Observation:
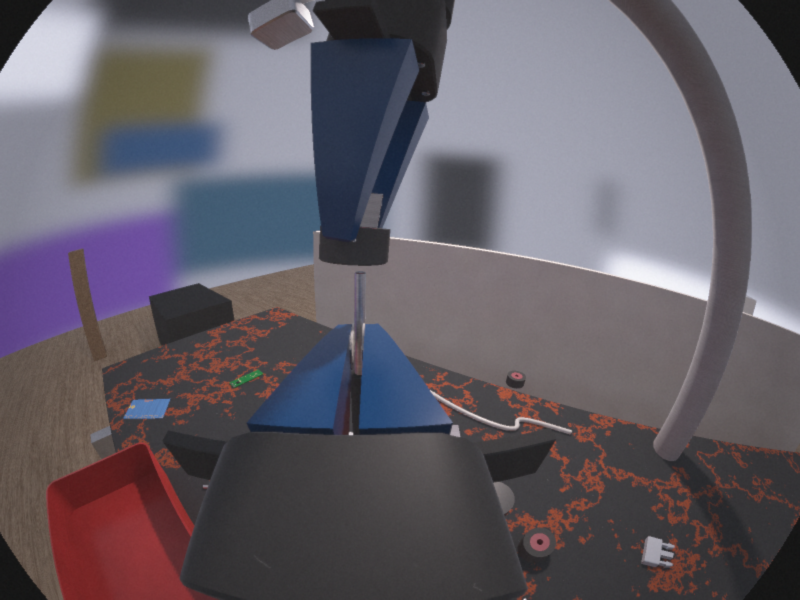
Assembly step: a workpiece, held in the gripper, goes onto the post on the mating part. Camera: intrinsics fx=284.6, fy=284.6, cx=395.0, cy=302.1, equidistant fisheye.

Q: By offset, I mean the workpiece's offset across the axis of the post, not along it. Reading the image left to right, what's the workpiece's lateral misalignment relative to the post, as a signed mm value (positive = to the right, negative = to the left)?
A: -3.9 mm

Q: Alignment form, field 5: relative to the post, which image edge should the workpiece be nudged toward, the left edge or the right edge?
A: Right edge

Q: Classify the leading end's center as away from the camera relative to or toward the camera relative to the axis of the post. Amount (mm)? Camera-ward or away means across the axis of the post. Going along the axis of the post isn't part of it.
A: Hard to tell from this view: probably between 7.0 mm toward and 6.0 mm away. A closer look or another angle would help.

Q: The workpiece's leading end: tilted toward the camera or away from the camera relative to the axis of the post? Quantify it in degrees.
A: Toward, 1°

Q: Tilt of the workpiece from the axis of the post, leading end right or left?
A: Left

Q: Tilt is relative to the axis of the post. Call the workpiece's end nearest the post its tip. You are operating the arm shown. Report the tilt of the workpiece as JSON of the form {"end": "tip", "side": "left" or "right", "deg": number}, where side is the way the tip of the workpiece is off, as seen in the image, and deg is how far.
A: {"end": "tip", "side": "left", "deg": 2}
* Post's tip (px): [360, 271]
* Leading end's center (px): [353, 260]
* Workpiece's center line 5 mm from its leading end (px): [353, 251]
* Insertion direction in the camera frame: [-0.05, 0.96, 0.29]
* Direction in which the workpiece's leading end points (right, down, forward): [-0.08, 0.96, 0.27]
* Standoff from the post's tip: 6.2 mm
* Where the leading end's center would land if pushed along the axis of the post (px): [353, 271]
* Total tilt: 2°
